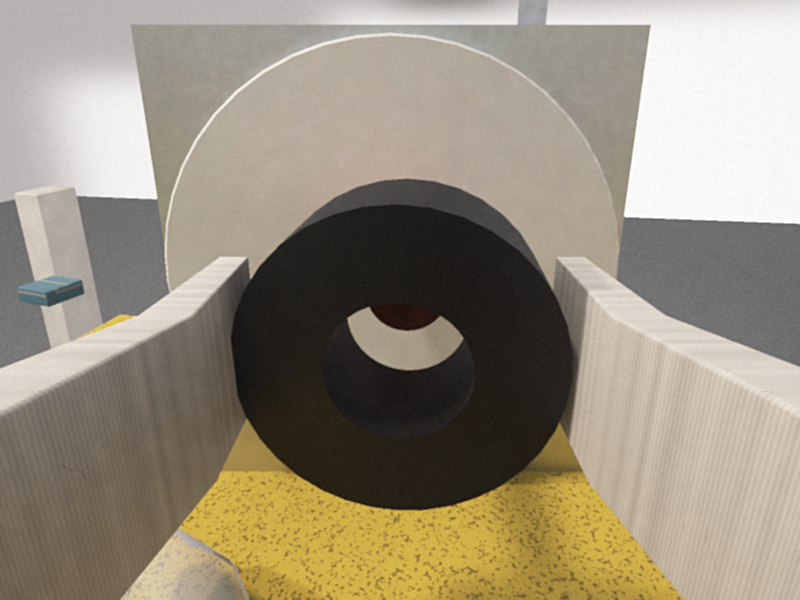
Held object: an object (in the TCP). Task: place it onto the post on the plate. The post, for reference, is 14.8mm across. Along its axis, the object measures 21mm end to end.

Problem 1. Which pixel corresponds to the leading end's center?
(407, 315)
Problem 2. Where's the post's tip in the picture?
(407, 293)
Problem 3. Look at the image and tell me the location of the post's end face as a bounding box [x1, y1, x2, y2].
[366, 253, 448, 330]
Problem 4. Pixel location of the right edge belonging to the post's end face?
(448, 291)
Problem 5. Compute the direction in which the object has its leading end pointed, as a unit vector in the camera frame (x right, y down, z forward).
[0.08, -0.35, 0.93]
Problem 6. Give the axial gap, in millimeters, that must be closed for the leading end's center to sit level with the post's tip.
2 mm
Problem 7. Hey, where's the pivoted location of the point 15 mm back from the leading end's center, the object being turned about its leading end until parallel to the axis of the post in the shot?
(408, 353)
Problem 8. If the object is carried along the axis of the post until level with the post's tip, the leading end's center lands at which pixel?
(407, 311)
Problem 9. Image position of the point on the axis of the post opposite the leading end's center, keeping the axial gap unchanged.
(407, 296)
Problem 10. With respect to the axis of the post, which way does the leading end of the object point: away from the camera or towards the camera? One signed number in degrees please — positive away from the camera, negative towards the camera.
0
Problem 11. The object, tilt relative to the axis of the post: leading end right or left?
Right
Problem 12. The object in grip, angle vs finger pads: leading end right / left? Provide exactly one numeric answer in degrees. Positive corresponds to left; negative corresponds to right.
-4
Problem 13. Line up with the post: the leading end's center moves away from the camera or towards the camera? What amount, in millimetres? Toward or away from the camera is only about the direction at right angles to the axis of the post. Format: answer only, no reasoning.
4 mm towards
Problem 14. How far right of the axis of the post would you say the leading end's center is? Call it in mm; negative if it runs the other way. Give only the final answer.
0
